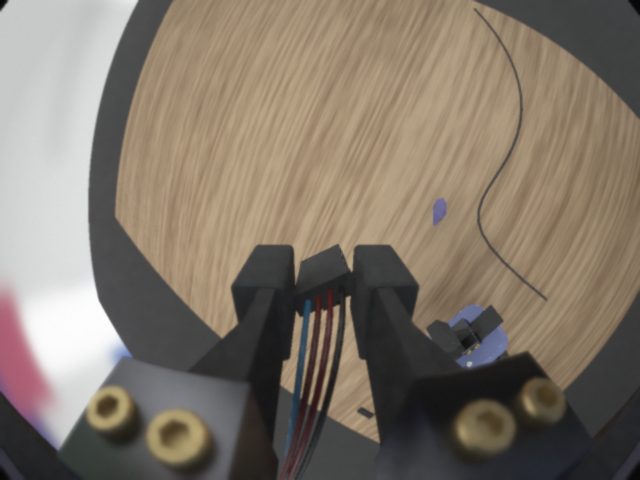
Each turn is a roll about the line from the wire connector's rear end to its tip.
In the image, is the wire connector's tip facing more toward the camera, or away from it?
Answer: away

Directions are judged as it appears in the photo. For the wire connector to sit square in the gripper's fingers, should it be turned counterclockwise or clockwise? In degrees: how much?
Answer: clockwise, 26°
